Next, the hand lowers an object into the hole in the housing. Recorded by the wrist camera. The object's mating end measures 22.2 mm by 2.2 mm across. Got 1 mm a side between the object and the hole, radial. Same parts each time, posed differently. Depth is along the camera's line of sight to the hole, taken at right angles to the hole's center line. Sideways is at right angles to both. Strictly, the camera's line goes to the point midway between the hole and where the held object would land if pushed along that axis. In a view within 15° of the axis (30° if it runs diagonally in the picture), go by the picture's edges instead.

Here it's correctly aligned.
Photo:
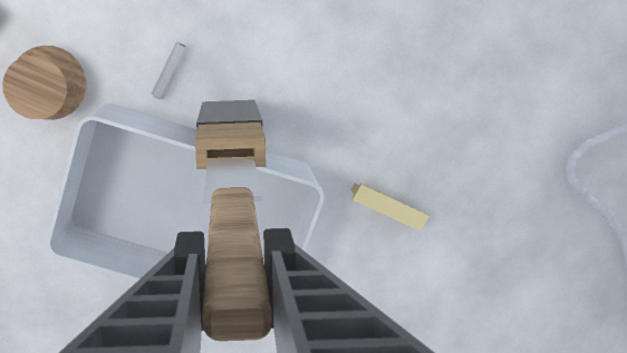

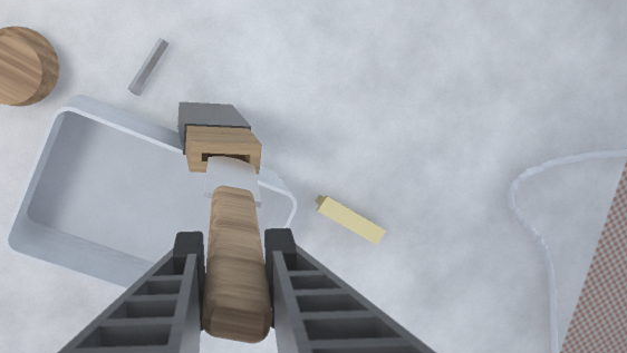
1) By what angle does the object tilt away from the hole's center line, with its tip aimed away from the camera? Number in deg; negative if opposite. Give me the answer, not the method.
4
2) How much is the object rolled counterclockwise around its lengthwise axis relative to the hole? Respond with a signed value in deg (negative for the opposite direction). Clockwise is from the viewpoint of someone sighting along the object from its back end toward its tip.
-7
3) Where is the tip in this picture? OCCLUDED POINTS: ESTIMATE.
(230, 158)
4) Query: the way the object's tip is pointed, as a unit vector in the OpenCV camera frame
[0.00, -0.19, 0.98]

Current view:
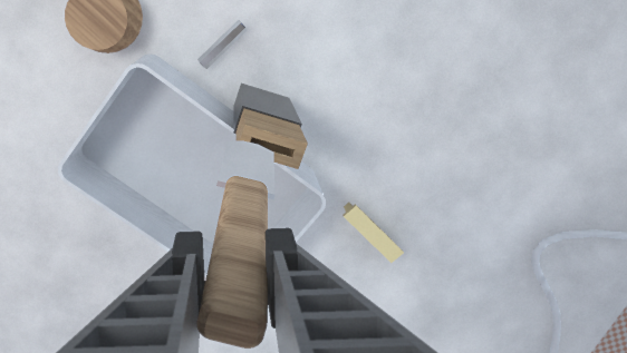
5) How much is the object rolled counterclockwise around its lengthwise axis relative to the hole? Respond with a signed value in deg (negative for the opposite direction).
4
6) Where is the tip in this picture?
(250, 143)
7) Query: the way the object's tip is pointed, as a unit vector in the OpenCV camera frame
[0.08, -0.26, 0.96]

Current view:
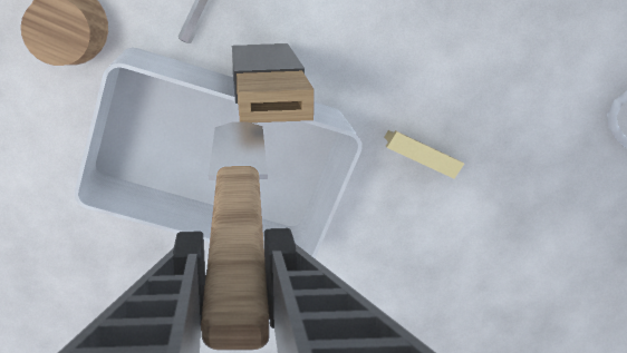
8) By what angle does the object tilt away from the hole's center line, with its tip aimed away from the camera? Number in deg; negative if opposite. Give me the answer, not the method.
-1
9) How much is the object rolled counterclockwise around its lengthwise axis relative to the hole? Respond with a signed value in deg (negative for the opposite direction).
0
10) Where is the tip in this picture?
(238, 122)
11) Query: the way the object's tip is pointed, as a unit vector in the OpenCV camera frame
[0.04, -0.35, 0.94]

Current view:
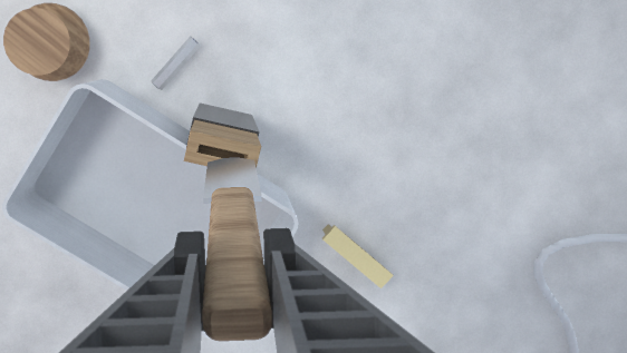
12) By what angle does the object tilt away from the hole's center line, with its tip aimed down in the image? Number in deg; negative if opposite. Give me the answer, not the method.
-3
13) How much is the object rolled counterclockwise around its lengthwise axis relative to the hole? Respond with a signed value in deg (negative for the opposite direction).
15
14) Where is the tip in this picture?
(230, 158)
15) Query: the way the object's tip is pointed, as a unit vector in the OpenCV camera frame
[0.00, -0.19, 0.98]

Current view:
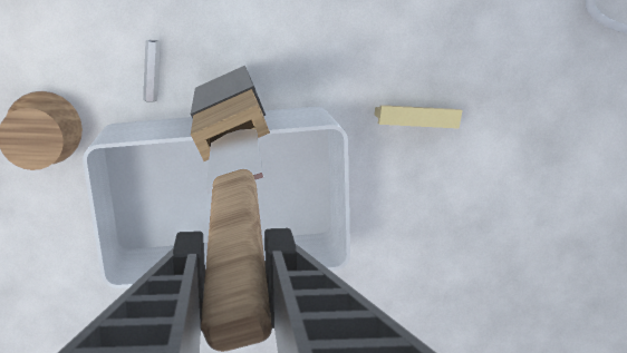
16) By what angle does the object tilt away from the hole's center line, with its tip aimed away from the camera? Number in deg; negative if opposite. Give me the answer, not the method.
-3
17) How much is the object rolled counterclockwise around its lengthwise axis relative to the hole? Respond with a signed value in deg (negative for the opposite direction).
-6
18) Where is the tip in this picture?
(234, 132)
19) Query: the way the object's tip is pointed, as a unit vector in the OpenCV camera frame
[0.02, -0.30, 0.95]

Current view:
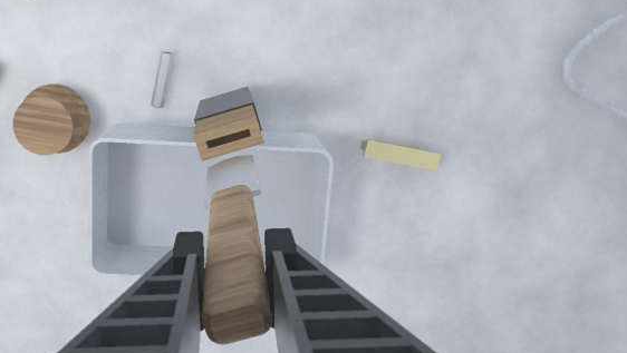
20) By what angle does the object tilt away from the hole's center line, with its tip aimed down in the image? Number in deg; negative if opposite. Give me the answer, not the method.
0
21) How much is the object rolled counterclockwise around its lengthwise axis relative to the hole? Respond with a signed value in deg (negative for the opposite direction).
0
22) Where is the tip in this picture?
(230, 158)
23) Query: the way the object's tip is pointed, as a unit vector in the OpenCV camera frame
[0.00, -0.19, 0.98]
